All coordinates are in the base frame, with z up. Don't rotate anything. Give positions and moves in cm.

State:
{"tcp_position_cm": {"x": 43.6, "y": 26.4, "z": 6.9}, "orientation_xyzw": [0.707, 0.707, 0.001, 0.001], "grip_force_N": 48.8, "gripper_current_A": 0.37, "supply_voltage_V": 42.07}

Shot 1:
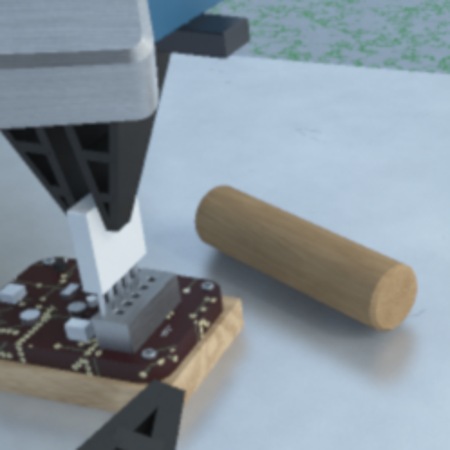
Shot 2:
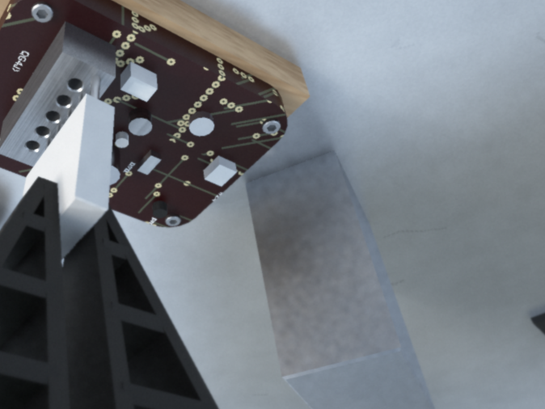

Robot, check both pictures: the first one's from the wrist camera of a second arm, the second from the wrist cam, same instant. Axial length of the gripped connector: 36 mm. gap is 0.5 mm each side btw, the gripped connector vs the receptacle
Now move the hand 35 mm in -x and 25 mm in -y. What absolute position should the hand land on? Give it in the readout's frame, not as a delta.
{"x": 40.1, "y": 23.9, "z": 6.9}
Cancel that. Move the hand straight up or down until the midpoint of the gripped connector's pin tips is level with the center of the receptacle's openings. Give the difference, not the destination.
{"x": 0.0, "y": 0.0, "z": 0.0}
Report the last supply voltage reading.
42.07 V
